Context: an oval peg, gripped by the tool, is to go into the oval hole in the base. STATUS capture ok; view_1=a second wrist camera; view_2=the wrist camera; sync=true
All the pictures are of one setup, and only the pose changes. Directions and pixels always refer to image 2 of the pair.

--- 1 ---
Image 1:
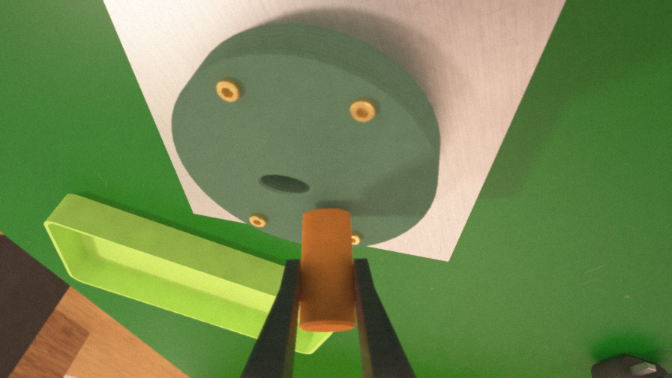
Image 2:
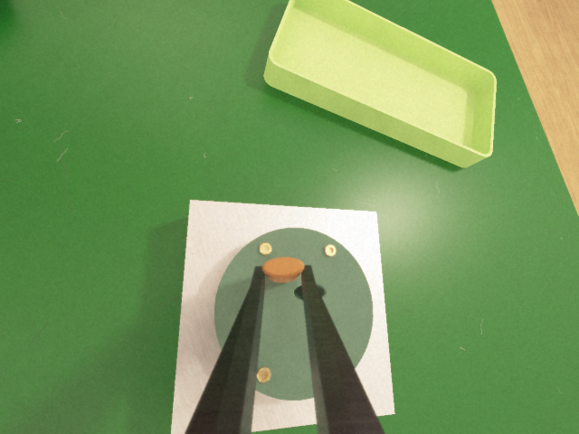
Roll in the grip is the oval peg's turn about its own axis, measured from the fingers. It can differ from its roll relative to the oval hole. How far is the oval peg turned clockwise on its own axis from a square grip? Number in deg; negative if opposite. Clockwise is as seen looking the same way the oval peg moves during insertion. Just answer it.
-2
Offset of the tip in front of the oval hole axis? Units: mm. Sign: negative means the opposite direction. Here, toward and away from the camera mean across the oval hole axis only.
14.0
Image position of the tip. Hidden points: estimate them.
(283, 275)
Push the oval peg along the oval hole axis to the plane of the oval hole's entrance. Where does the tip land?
(282, 275)
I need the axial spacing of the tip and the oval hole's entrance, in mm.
1.8

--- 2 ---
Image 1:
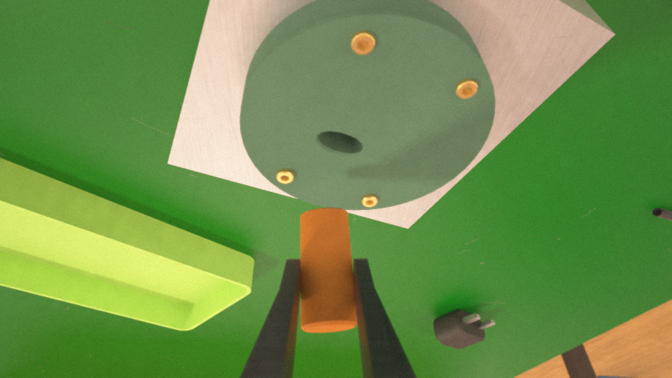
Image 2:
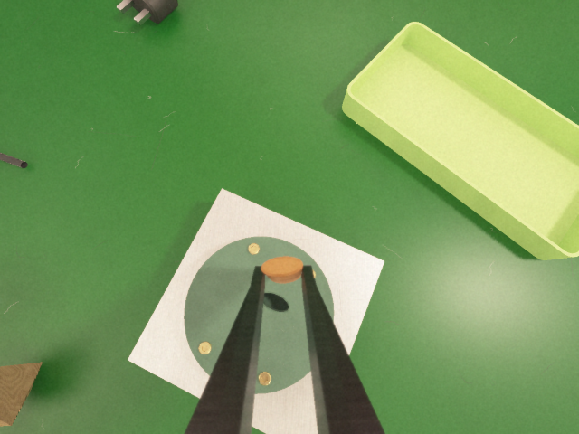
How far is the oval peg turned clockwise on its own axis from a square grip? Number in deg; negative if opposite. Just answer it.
-5
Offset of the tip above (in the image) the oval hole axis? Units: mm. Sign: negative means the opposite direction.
14.1
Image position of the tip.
(285, 275)
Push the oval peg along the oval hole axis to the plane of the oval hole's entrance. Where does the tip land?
(285, 277)
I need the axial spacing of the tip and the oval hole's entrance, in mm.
19.5

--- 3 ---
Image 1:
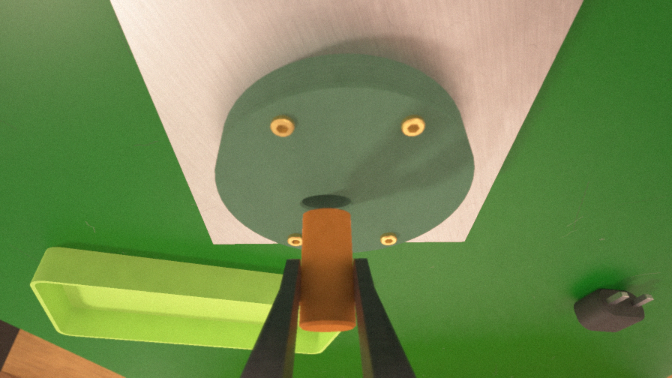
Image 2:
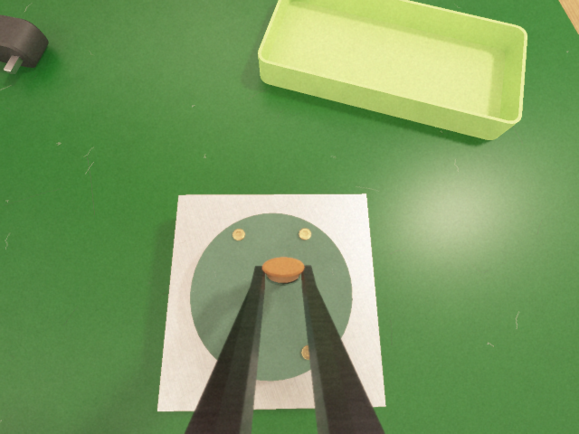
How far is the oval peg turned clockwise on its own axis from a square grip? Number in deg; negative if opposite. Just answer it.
0
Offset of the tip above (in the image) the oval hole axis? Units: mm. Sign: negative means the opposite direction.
0.0
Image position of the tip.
(283, 275)
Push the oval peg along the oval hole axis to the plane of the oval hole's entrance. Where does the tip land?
(283, 275)
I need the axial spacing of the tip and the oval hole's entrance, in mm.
4.2
